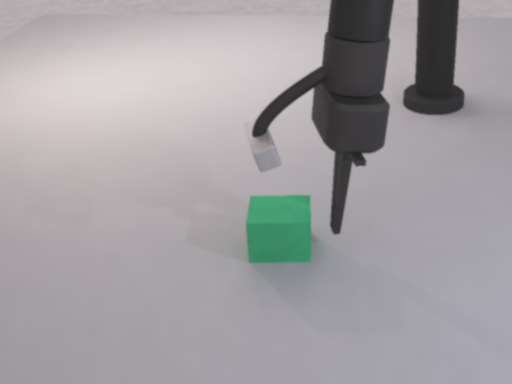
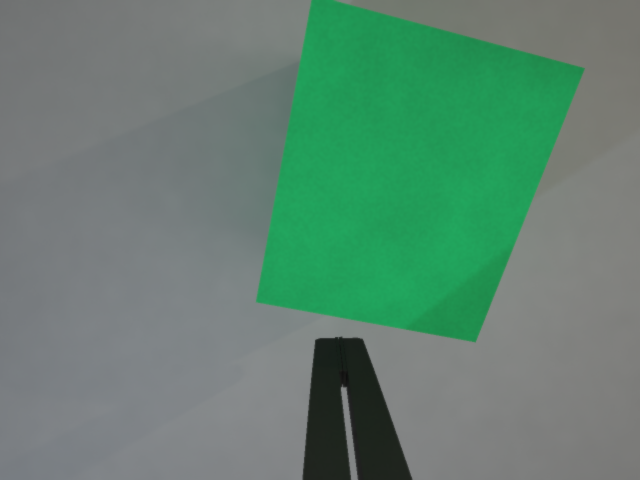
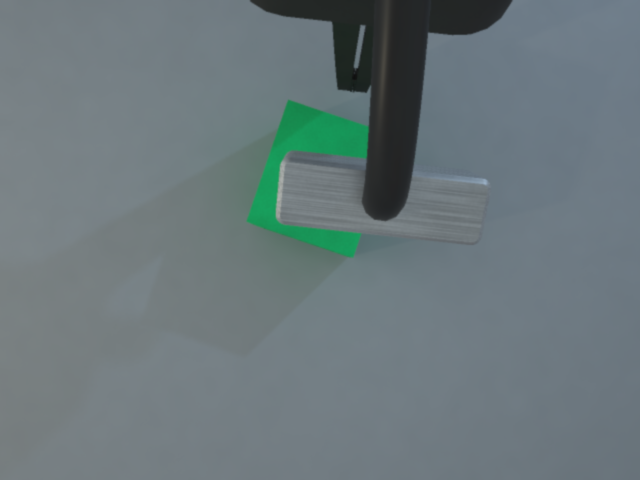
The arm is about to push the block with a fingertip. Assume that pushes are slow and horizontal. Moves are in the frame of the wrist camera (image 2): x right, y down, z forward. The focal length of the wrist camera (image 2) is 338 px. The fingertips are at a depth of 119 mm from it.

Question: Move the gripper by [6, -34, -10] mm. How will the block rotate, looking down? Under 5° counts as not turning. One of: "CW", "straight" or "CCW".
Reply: straight
